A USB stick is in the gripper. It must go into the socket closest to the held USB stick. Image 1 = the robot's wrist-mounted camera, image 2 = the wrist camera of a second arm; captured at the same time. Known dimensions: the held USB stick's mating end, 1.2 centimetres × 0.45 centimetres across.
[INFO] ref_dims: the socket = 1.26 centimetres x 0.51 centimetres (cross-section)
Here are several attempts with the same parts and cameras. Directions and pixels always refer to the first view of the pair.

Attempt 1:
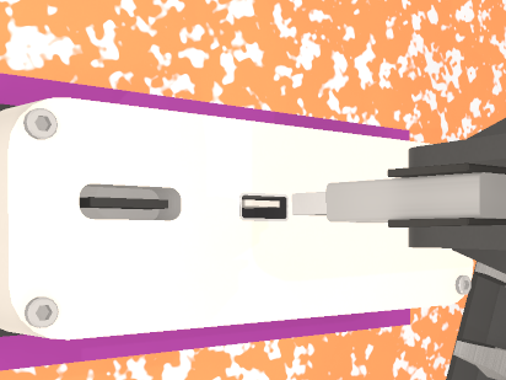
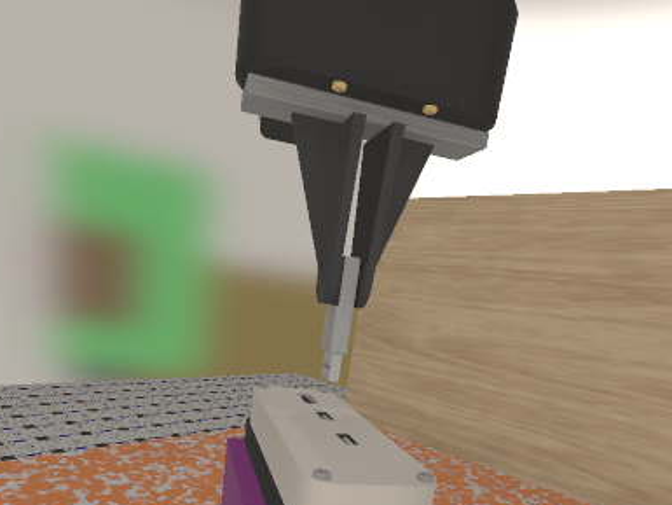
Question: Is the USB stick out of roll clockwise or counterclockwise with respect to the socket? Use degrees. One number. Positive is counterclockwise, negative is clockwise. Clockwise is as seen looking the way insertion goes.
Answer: 0
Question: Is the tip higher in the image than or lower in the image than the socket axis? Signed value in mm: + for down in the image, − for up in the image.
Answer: 0.0
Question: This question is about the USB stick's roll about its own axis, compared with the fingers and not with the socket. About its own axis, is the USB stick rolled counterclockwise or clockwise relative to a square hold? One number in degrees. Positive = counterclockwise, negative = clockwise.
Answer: 0
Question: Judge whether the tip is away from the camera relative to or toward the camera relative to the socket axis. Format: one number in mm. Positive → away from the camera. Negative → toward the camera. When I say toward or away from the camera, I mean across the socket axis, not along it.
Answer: 0.0
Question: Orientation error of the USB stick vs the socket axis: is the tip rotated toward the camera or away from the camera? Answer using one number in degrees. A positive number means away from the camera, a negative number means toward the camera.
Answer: 0
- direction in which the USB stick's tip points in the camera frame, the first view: [-0.75, 0.00, 0.66]
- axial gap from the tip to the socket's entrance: 16.6 mm

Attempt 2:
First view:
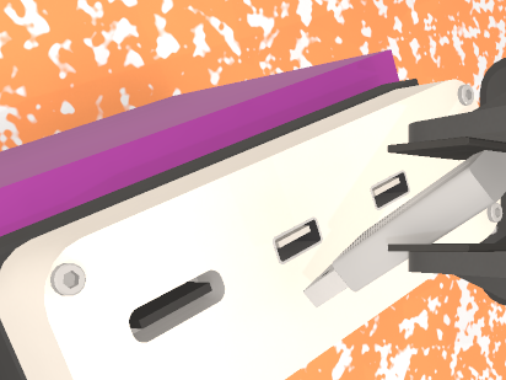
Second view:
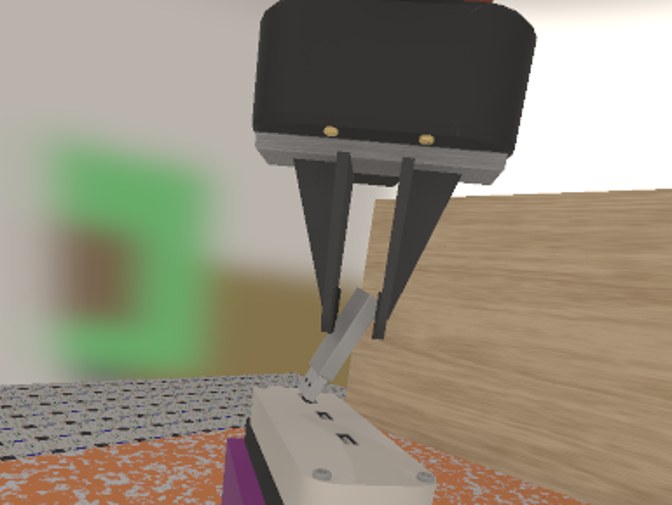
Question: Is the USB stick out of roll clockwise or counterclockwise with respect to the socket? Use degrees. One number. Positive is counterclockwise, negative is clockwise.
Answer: +8
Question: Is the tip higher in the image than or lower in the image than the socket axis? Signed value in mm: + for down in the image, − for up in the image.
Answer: +9.8
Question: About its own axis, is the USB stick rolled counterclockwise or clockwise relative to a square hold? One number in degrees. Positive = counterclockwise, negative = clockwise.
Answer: +30
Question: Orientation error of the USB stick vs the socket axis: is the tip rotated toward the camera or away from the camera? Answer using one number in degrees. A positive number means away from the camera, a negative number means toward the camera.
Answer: +2
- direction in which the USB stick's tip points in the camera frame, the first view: [-0.67, 0.43, 0.60]
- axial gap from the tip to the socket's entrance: 8.0 mm
